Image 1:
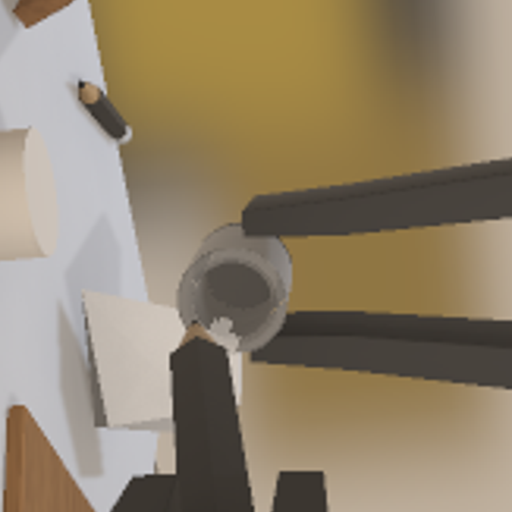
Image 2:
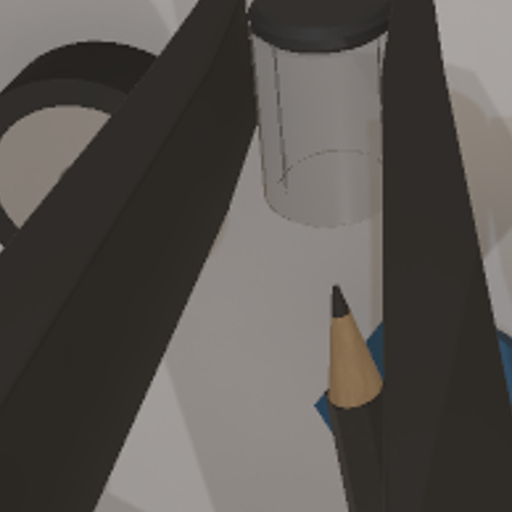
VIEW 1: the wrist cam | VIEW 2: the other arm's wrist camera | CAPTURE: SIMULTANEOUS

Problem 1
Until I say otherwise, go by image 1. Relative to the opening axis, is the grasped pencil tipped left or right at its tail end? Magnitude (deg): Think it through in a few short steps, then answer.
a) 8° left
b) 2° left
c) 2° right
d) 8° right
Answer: Leading end at (194, 322)
50 mm back along its center line: (211, 471)
If it were straight, that would be at (149, 421)
The difference has a component of 58.6 px right
At about 8.3 px/mm, that's 58.6 / 8.3 = 7.1 mm
Its tail end leans asin(7.1 / 50) = 8° that way, so its leading end points left
Answer: d

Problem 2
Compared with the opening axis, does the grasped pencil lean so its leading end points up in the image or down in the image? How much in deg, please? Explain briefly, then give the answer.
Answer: Leading end at (194, 322)
50 mm back along its center line: (211, 471)
If it were straight, that would be at (149, 421)
The difference has a component of 53.8 px down in the image
At about 7.77 px/mm, that's 53.8 / 7.77 = 6.9 mm
Its tail end leans asin(6.9 / 50) = 8° that way, so its leading end points up in the image
Answer: 8° up

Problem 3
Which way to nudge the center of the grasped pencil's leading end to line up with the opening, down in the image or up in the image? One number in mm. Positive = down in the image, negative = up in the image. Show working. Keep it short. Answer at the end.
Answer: Leading end at (194, 322), opening at (232, 301)
Gap along the axis ≈ 20.9 mm
Pushed straight in, it lands at (207, 293)
Its miss has a component of 8.5 px up in the image
Scale that way ≈ 5.57 px/mm
Offset = 8.5 / 5.57 = 1.5 mm
Answer: +1.5

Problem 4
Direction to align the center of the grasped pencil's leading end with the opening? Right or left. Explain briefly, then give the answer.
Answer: Leading end at (194, 322), opening at (232, 301)
Gap along the axis ≈ 20.9 mm
Pushed straight in, it lands at (207, 293)
Its miss has a component of 23.9 px left
Scale that way ≈ 5.76 px/mm
Offset = 23.9 / 5.76 = 4.1 mm
Answer: Right
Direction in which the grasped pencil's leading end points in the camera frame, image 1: [-0.21, -0.37, 0.90]
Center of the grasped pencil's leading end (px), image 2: (335, 286)
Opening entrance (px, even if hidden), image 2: (335, 184)
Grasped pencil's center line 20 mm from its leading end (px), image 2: (358, 403)
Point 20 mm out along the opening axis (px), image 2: (342, 301)
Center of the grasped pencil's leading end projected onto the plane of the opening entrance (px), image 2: (327, 166)
